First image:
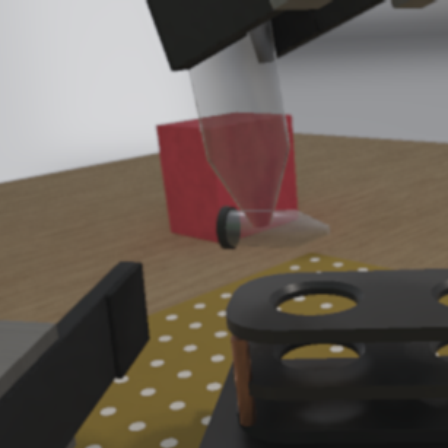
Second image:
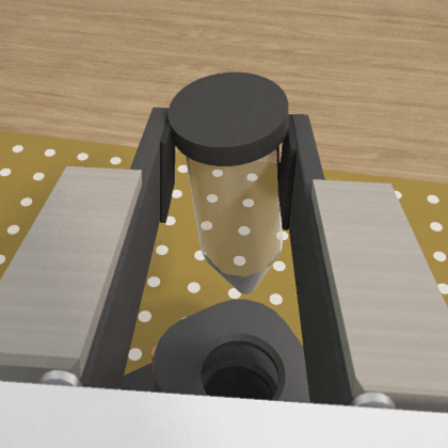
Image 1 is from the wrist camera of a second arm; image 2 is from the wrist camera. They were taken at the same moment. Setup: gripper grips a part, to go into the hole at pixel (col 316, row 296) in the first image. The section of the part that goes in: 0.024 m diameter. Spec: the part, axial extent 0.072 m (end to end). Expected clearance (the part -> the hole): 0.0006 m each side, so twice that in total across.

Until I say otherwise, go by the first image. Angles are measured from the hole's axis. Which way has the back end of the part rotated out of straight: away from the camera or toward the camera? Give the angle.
Toward the camera, 5°
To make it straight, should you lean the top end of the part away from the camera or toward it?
away
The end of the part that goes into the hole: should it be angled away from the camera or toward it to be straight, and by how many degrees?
Toward the camera, 5°
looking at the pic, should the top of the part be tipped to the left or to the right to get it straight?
right
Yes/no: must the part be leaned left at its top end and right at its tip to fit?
no
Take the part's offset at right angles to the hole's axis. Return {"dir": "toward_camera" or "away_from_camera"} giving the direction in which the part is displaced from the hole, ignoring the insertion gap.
{"dir": "away_from_camera"}
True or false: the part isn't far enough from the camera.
False
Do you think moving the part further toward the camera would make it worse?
No
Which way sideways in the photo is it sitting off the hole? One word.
left
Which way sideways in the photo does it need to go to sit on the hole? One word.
right
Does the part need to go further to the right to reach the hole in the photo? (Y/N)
Y
